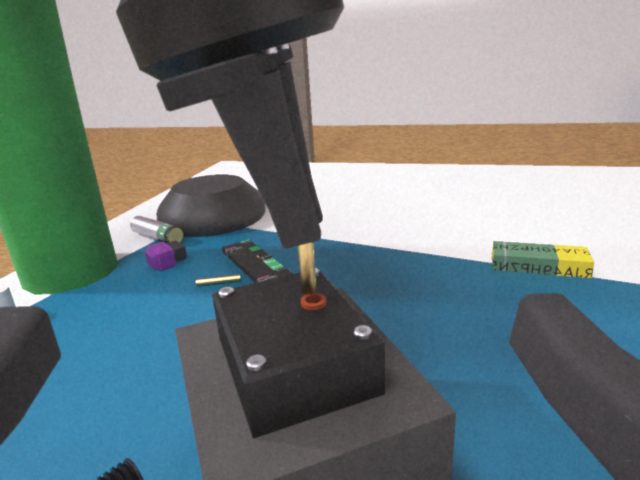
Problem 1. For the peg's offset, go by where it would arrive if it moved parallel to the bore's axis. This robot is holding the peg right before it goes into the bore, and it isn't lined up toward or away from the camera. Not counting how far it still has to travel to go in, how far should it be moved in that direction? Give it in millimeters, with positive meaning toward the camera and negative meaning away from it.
+2.9 mm
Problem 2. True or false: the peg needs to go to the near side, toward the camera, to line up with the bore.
True
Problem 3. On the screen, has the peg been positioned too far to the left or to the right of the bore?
It has been positioned too far to the left.
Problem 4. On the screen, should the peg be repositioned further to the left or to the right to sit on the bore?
It should be repositioned further to the right.
